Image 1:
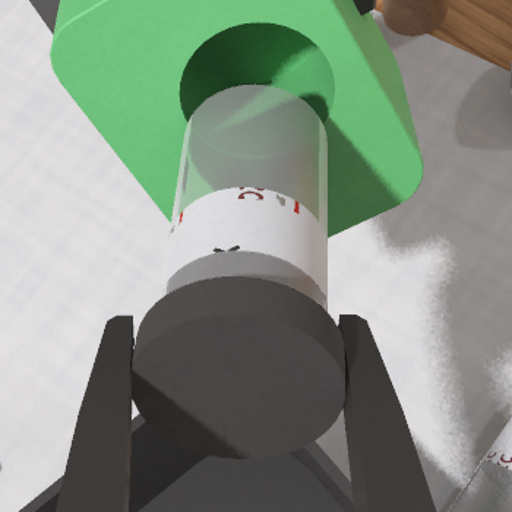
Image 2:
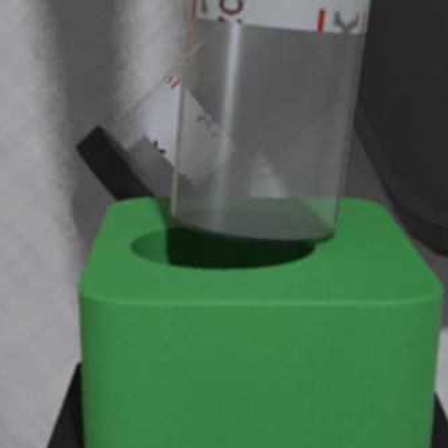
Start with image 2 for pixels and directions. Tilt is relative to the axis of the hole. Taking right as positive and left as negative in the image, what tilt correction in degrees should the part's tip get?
5°

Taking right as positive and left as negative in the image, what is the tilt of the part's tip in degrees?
-5°

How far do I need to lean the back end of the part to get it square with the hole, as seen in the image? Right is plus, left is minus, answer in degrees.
-5°

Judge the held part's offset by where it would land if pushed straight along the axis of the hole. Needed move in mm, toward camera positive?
7 mm

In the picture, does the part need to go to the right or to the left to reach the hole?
It needs to go to the left.
